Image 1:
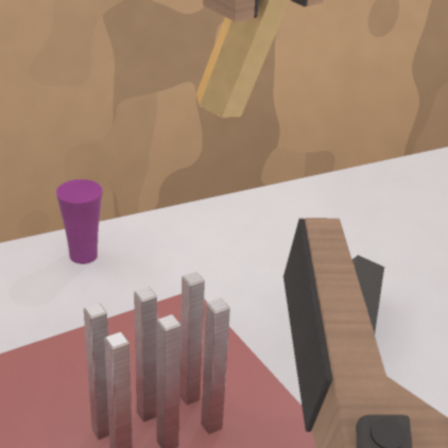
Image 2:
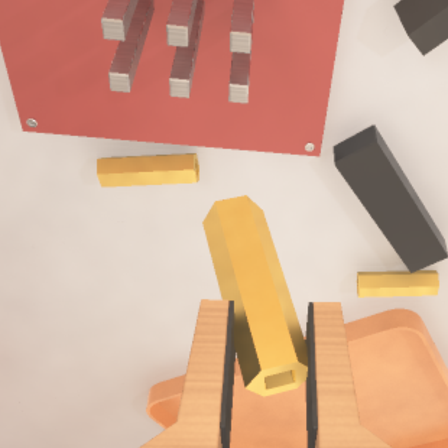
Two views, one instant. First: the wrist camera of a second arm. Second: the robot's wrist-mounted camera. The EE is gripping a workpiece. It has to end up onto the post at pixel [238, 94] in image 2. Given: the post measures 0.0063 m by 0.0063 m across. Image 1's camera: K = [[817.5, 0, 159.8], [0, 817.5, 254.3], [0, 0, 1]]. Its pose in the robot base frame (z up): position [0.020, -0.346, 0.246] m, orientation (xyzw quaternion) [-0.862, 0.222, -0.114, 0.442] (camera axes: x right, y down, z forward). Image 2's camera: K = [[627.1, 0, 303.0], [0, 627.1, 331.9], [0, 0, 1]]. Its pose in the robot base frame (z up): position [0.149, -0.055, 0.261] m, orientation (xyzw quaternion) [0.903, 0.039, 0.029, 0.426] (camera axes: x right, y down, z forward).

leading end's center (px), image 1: (218, 105)
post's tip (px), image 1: (218, 304)
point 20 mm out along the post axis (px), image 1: (220, 256)
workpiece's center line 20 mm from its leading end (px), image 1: (242, 44)
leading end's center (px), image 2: (232, 215)
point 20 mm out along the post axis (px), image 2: (235, 129)
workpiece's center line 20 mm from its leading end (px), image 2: (251, 280)
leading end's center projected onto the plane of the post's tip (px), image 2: (244, 71)
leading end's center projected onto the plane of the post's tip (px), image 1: (209, 289)
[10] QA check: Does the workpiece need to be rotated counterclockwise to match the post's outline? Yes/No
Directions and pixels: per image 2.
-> No
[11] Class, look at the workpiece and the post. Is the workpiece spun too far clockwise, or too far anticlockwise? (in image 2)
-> anticlockwise
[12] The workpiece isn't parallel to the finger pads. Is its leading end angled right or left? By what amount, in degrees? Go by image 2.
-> 15° left
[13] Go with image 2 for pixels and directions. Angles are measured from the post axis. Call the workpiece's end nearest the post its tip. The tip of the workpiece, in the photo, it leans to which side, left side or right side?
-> left
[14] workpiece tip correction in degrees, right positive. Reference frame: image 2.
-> 16
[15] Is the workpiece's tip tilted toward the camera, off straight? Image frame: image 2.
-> Yes.
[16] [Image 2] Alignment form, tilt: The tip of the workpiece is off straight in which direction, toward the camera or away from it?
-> The tip is off straight by 8° toward the camera.
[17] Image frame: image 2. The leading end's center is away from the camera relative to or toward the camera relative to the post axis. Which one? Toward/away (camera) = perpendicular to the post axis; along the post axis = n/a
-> toward
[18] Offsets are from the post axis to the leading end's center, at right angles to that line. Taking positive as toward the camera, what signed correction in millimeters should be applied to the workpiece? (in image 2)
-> -8 mm
